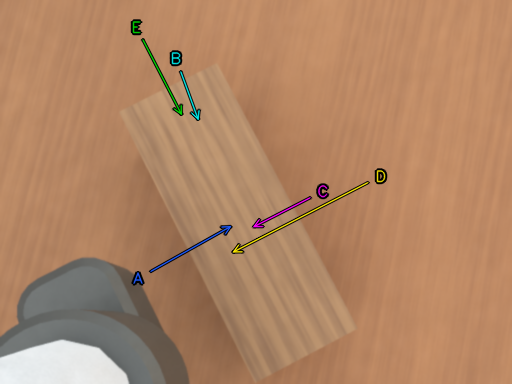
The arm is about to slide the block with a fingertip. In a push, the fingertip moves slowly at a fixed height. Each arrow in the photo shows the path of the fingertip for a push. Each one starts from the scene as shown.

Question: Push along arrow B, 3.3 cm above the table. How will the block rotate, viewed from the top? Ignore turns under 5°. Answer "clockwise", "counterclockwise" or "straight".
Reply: straight

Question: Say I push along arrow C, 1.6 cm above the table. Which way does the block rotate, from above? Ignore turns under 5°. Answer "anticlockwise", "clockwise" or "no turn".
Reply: no turn
